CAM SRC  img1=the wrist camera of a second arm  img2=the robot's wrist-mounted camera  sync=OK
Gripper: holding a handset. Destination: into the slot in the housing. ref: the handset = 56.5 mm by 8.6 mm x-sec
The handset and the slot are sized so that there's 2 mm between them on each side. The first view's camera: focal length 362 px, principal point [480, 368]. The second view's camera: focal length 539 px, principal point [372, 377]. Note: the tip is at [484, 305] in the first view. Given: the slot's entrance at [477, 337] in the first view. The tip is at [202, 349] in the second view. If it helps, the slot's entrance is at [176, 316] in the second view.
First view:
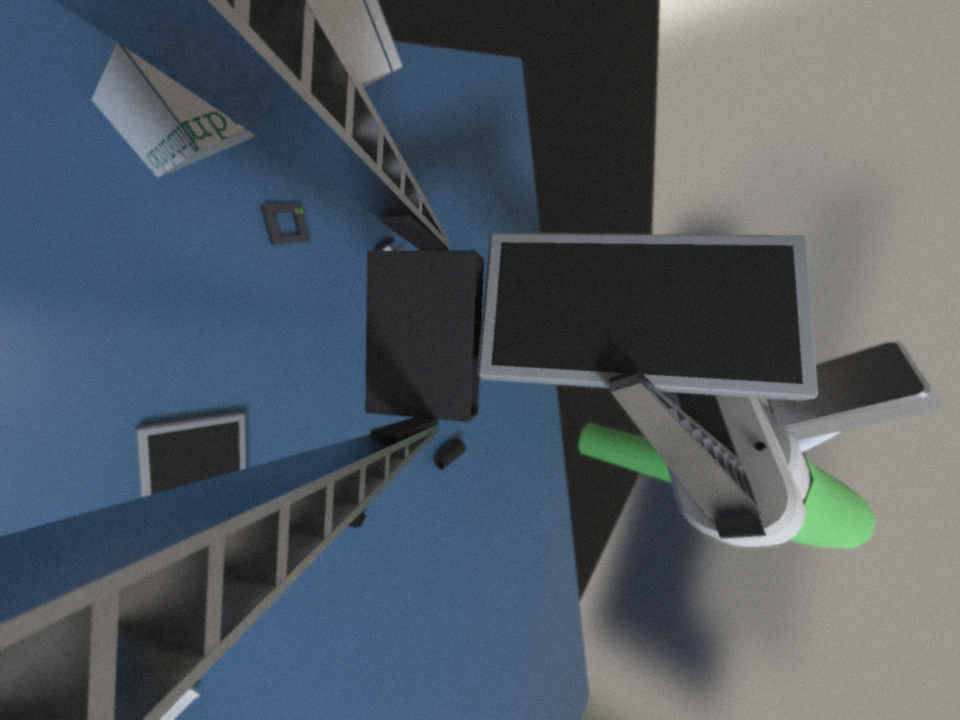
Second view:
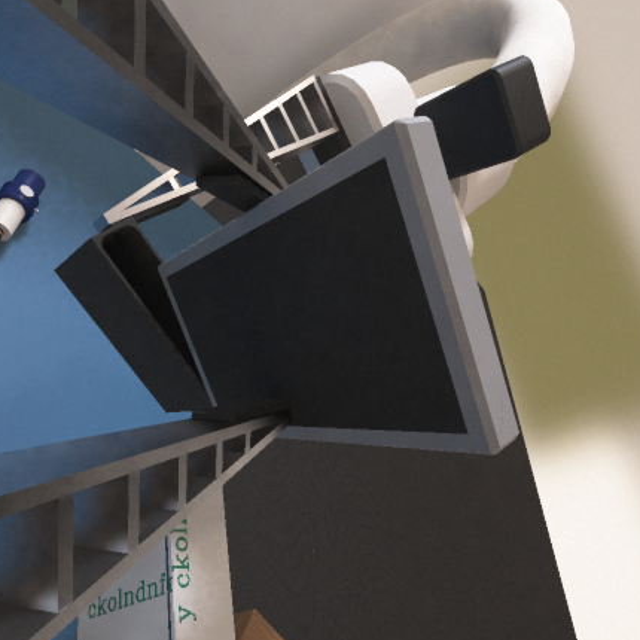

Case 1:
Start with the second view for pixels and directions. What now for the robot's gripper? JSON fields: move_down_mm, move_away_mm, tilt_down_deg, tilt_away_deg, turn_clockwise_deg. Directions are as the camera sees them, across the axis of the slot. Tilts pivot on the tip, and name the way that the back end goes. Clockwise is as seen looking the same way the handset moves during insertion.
{"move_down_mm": -12.1, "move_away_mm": -3.2, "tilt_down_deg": 0, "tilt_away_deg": 3, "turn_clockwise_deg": -15}

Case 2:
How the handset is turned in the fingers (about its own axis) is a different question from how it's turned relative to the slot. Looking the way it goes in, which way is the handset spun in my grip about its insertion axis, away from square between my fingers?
Counterclockwise

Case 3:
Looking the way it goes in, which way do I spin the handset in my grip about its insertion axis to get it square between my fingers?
Clockwise

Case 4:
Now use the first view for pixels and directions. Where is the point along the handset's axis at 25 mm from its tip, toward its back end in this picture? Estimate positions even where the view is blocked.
[550, 307]

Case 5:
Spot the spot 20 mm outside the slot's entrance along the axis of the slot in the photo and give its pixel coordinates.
[529, 339]

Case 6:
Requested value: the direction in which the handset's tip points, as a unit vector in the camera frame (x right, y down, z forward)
[-0.99, -0.06, 0.14]

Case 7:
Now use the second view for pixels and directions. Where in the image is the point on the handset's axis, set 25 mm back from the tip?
[236, 341]

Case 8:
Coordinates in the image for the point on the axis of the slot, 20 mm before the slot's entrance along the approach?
[204, 305]

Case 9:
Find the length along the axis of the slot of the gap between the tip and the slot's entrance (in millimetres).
2.2 mm

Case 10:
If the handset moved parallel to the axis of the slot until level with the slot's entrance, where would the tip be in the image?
[199, 349]

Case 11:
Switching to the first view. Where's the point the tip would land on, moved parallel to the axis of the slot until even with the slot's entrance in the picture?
[478, 305]

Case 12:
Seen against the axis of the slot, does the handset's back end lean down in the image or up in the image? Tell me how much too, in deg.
Down, 1°

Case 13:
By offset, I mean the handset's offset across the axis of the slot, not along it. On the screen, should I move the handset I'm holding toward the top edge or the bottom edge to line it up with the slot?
bottom
